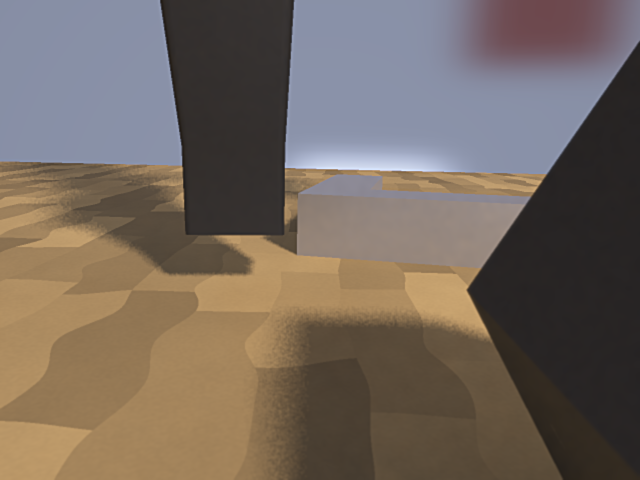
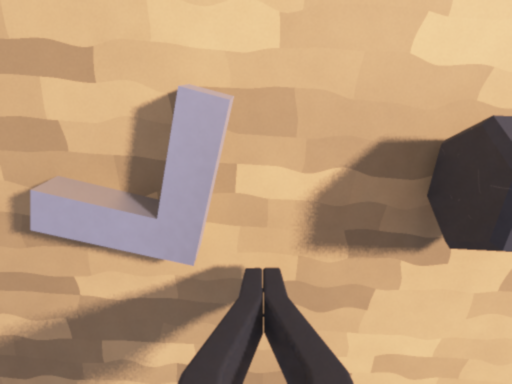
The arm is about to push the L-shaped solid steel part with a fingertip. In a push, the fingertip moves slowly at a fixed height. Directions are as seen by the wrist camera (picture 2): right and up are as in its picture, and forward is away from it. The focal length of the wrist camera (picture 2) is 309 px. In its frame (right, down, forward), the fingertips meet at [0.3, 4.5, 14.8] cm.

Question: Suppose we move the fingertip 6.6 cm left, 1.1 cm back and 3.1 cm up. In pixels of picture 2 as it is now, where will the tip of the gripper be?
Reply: [115, 225]

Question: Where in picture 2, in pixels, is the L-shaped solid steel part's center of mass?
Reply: [154, 194]

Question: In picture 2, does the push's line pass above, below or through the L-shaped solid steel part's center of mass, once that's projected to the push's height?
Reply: Below it

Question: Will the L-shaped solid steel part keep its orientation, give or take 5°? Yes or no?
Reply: No
